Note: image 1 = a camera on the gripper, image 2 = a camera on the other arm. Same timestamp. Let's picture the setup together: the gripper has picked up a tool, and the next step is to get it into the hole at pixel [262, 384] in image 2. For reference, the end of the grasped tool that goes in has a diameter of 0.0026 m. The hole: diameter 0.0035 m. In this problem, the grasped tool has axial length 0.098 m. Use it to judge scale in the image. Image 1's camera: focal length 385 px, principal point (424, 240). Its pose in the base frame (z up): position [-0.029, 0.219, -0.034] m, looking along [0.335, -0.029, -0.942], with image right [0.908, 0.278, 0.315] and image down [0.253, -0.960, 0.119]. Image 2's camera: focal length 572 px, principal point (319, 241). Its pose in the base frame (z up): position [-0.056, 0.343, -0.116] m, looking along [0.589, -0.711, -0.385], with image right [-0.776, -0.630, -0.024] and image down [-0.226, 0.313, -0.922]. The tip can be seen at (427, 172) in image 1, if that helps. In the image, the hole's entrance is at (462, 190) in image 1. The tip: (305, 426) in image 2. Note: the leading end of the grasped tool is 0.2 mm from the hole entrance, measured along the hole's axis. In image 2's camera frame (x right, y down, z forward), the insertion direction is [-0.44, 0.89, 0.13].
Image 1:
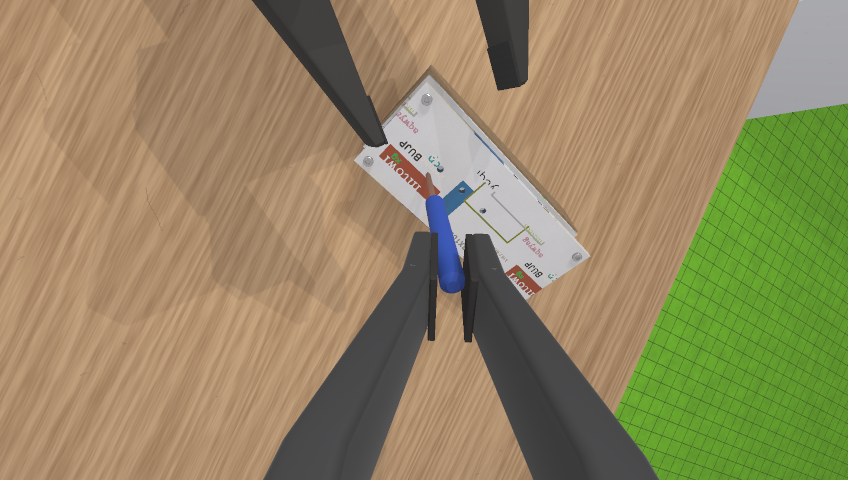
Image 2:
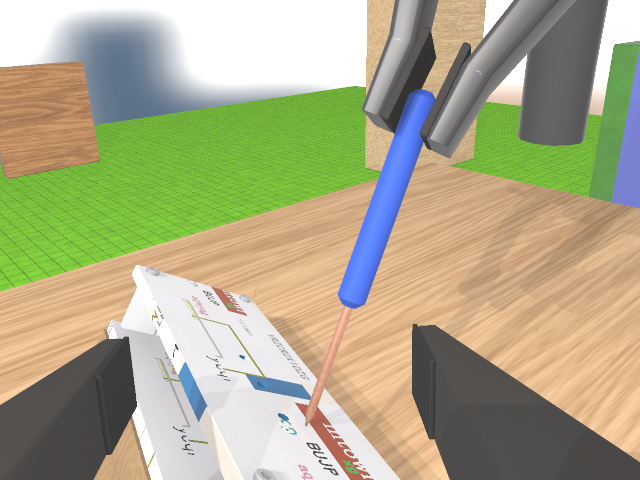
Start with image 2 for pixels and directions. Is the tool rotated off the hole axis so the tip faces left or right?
Right
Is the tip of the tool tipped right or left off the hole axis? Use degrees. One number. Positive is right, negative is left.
7
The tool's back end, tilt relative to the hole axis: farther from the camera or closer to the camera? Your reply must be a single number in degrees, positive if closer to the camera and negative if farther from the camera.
-1
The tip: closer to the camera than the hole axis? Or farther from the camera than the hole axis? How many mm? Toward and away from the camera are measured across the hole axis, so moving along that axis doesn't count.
Closer, 12.4 mm
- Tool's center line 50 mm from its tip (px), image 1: (437, 215)
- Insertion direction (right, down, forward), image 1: [0.05, -0.50, 0.87]
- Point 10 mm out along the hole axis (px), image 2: (276, 356)
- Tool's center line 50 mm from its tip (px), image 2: (365, 260)
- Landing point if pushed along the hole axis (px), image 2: (305, 426)
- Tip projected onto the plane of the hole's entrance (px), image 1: (427, 172)
